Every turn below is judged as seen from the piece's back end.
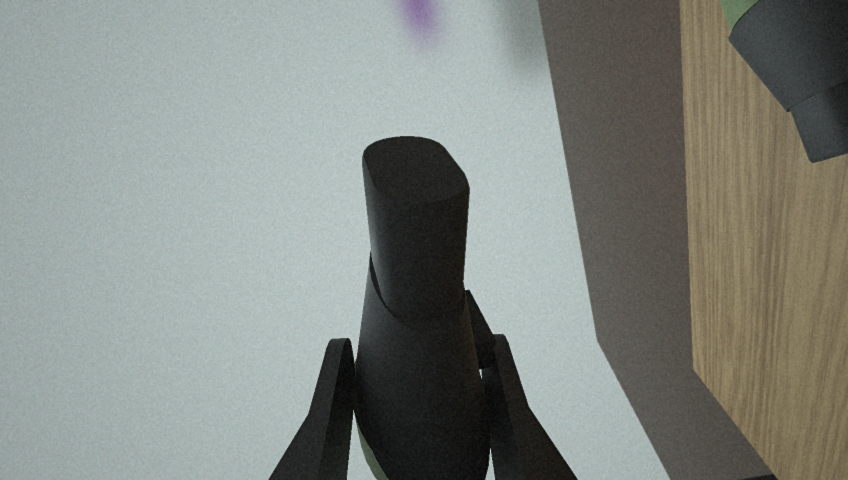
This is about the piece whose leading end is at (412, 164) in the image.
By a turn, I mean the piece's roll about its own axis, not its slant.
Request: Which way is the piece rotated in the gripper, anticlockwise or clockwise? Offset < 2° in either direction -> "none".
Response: clockwise
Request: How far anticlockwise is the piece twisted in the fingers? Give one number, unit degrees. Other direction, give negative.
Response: -13
